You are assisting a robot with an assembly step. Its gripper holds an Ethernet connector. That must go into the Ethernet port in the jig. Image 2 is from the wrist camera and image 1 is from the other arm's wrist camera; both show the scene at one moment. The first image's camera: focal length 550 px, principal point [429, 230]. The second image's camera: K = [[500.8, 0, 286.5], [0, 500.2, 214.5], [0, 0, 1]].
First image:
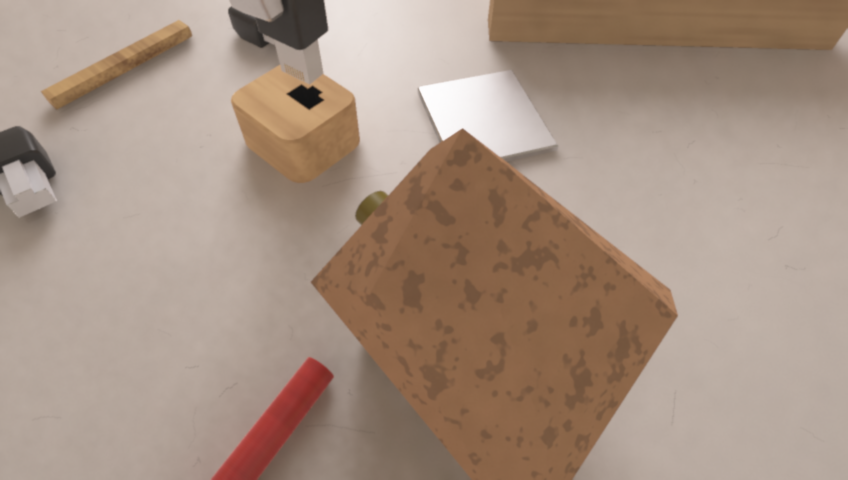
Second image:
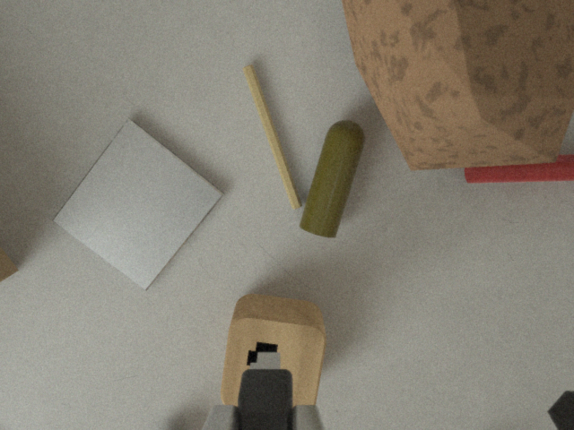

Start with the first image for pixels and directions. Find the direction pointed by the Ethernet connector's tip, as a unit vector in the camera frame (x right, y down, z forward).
[-0.02, 0.58, 0.81]
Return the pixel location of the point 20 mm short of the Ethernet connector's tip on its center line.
[290, 15]
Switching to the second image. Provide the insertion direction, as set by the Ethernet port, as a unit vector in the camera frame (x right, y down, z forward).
[0.00, -0.20, 0.98]
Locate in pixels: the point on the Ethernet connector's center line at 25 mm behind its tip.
[265, 420]
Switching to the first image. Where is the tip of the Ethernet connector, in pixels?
[302, 72]
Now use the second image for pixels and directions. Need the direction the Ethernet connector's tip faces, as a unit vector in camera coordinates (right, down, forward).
[0.00, -0.20, 0.98]
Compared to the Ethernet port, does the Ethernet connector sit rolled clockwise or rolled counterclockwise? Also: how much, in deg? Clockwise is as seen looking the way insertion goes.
counterclockwise, 8 degrees
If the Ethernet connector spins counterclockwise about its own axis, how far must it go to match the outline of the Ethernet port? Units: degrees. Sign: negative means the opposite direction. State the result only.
-8
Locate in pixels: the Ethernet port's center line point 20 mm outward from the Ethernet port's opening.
[261, 393]
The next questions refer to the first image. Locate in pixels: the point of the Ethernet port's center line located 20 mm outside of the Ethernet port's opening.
[294, 46]
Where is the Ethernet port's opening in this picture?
[305, 96]
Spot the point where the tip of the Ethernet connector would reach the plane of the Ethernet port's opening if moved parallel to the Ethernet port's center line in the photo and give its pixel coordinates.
[309, 103]
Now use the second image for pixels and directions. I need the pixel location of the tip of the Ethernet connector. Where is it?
[269, 370]
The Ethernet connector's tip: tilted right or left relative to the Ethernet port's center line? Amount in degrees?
0 degrees
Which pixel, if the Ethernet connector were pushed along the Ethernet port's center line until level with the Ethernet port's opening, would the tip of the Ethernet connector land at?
[270, 350]
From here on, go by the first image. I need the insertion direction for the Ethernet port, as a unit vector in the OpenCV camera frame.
[-0.02, 0.58, 0.81]
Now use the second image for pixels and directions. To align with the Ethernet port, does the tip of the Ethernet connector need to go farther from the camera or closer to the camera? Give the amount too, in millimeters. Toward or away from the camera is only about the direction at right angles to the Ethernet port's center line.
farther, 3.5 mm
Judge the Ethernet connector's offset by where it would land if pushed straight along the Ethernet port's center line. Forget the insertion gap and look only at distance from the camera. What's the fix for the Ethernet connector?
Move it away from the camera.
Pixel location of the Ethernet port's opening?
[264, 360]
